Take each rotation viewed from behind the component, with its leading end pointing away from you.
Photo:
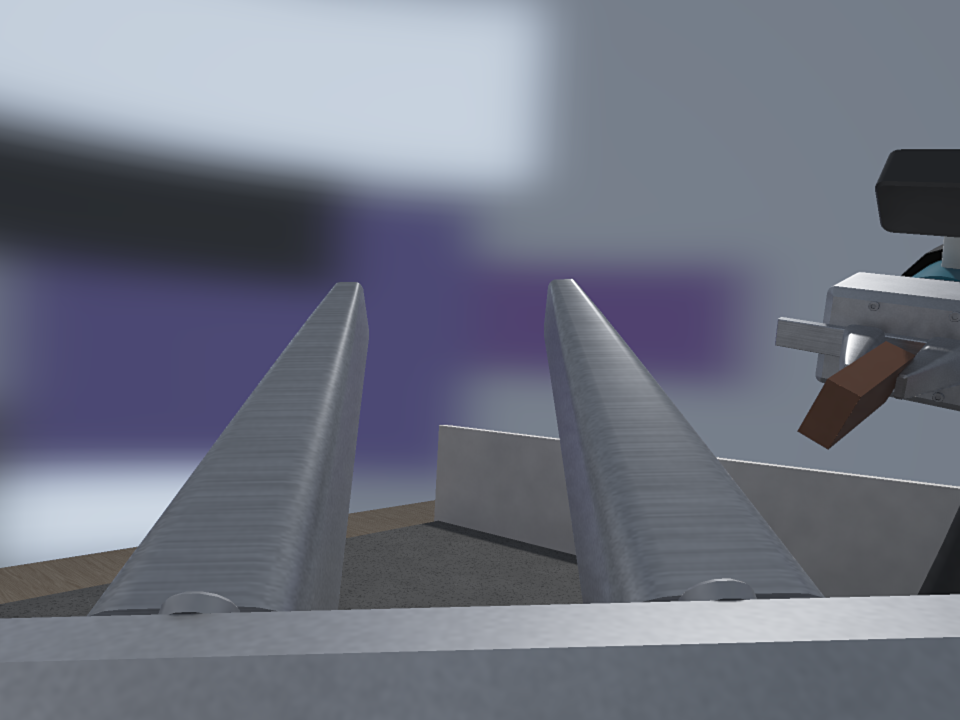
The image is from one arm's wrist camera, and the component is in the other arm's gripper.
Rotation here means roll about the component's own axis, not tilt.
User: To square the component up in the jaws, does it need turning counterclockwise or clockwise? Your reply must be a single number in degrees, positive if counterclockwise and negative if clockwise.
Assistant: -18.4
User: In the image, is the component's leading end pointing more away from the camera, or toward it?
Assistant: toward
